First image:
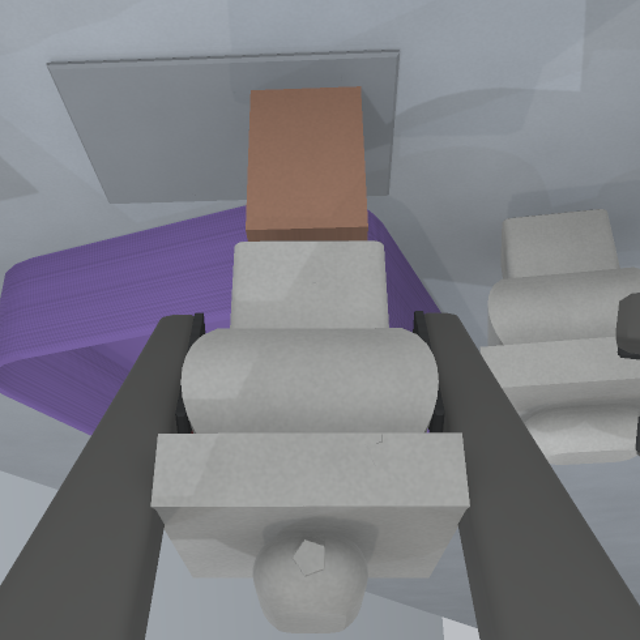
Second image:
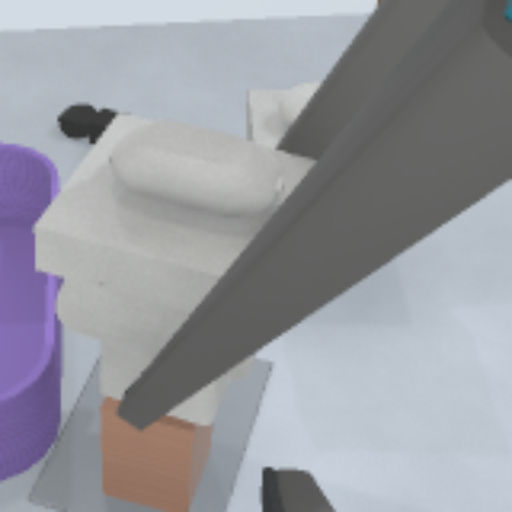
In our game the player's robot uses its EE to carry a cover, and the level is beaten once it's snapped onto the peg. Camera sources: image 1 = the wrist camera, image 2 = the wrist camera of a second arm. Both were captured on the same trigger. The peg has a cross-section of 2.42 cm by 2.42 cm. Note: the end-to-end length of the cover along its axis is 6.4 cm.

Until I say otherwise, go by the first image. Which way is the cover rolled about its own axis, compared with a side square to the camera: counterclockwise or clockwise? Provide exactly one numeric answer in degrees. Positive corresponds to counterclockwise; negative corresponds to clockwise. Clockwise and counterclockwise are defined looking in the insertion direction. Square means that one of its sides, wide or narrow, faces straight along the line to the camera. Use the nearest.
0
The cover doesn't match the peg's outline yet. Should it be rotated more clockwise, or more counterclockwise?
It should be rotated more counterclockwise.
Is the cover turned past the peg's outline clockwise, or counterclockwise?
clockwise
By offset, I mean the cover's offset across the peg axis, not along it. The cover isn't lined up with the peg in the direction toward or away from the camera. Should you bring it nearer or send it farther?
Farther
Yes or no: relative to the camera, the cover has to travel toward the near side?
No
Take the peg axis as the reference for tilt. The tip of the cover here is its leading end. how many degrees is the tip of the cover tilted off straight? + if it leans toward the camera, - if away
-3°
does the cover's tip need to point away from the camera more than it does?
no
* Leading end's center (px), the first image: [309, 278]
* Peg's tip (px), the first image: [309, 258]
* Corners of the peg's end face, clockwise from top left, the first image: [245, 230], [368, 226], [365, 283], [257, 286]
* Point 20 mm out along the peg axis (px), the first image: [310, 346]
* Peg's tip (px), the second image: [160, 385]
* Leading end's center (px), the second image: [171, 371]
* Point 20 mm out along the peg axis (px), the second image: [162, 327]
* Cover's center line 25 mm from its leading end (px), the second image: [180, 295]
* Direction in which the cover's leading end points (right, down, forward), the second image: [-0.03, 0.67, 0.75]
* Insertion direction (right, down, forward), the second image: [0.02, 0.68, 0.74]
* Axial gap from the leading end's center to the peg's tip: 6.3 mm
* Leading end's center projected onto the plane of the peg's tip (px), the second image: [170, 388]
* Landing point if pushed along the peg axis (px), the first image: [309, 252]
